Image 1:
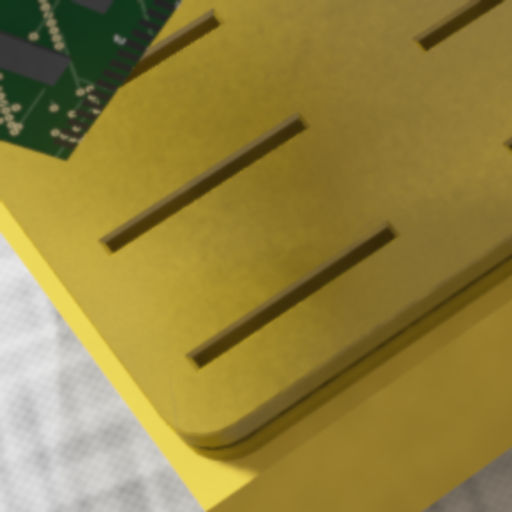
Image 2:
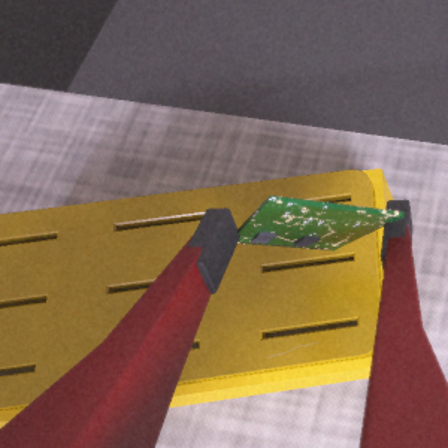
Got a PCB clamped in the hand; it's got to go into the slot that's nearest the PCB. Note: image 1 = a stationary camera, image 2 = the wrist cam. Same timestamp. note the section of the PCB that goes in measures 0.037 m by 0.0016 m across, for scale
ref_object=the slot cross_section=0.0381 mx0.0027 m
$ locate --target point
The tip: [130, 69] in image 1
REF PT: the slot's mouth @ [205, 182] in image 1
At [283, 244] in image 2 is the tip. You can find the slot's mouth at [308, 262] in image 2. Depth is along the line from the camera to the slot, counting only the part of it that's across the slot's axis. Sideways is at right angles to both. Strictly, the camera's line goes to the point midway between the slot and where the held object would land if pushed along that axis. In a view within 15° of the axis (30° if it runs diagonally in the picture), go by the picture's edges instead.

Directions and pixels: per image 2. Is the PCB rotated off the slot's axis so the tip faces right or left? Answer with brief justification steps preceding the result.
Tip at [283, 244]
50 mm back along its center line: [326, 216]
If it were straight, that would be at [223, 192]
The difference has a component of 95.3 px right
At about 3.53 px/mm, that's 95.3 / 3.53 = 27.0 mm
Its back end leans asin(27.0 / 50) = 33° that way, so its tip points left
Final answer: Left
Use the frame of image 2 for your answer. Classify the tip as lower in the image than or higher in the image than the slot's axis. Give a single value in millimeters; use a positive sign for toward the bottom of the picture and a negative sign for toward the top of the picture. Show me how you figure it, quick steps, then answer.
Tip at [283, 244], slot at [308, 262]
Gap along the axis ≈ 30.2 mm
Pushed straight in, it lands at [307, 266]
Its miss has a component of 3.6 px toward the bottom of the picture
Scale that way ≈ 2.35 px/mm
Offset = 3.6 / 2.35 = 1.5 mm
Final answer: +1.5
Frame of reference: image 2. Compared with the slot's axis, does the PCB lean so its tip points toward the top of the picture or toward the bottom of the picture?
Up
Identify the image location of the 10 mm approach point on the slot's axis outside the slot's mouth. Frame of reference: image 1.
[183, 150]
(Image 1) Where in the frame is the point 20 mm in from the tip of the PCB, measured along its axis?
[7, 23]
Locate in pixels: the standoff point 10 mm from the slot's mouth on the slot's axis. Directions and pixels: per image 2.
[300, 256]
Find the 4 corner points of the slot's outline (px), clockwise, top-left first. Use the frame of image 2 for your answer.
[262, 265], [353, 253], [353, 259], [262, 272]
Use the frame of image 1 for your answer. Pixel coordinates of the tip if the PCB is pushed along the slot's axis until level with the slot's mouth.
[201, 176]
